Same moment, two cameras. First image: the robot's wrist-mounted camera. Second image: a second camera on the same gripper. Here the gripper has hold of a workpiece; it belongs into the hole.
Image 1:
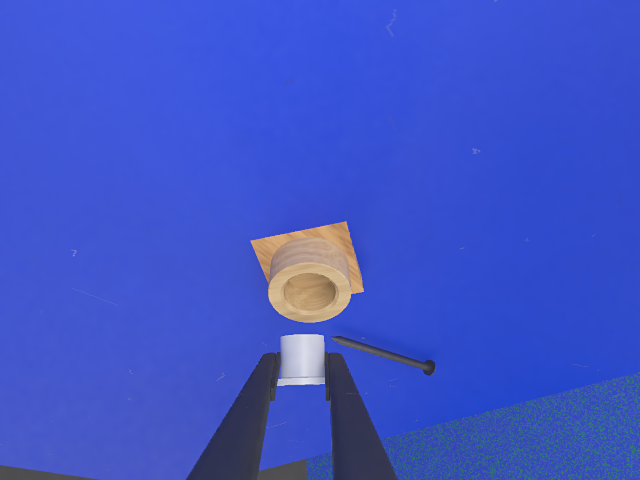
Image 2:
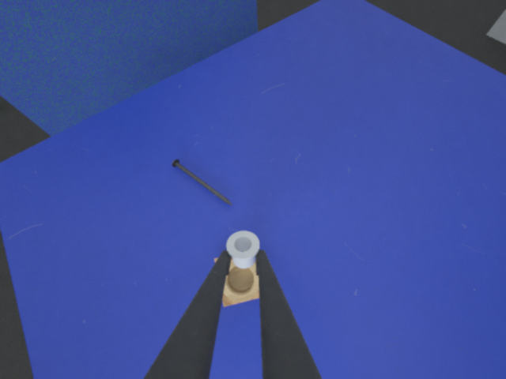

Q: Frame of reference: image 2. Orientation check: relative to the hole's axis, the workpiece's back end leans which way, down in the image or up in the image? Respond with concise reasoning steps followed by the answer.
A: Leading end at [244, 258]
10 mm back along its center line: [243, 250]
If it were straight, that would be at [243, 258]
The difference has a component of 8.5 px up in the image
At about 1.51 px/mm, that's 8.5 / 1.51 = 5.6 mm
Its back end leans asin(5.6 / 10) = 34° that way, so its leading end points down in the image
Final answer: up
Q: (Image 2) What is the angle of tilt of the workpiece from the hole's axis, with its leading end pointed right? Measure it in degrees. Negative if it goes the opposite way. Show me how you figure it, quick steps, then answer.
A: Leading end at [244, 258]
10 mm back along its center line: [243, 250]
If it were straight, that would be at [243, 258]
The difference has a component of 0.2 px left
At about 1.47 px/mm, that's 0.2 / 1.47 = 0.1 mm
Its back end leans asin(0.1 / 10) = 1° that way, so its leading end points right
Final answer: 1
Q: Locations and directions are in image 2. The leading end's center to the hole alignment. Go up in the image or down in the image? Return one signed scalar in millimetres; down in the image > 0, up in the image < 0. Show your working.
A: Leading end at [244, 258], hole at [240, 279]
Gap along the axis ≈ 6.9 mm
Pushed straight in, it lands at [244, 257]
Its miss has a component of 21.5 px up in the image
Scale that way ≈ 1.42 px/mm
Offset = 21.5 / 1.42 = 15.1 mm
Final answer: 15.1
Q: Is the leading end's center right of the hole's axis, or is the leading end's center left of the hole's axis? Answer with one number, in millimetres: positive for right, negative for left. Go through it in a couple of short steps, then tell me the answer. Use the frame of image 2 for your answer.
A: Leading end at [244, 258], hole at [240, 279]
Gap along the axis ≈ 6.9 mm
Pushed straight in, it lands at [244, 257]
Its miss has a component of 4.0 px right
Scale that way ≈ 1.36 px/mm
Offset = 4.0 / 1.36 = 2.9 mm
Final answer: 2.9
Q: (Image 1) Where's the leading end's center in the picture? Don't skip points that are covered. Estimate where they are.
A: [302, 336]
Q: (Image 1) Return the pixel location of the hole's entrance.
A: [309, 294]
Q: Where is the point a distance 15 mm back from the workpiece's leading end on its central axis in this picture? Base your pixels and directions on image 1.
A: [303, 378]
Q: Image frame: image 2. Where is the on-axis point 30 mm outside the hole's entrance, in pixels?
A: [237, 285]
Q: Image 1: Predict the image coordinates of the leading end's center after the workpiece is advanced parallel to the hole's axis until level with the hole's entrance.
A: [302, 322]
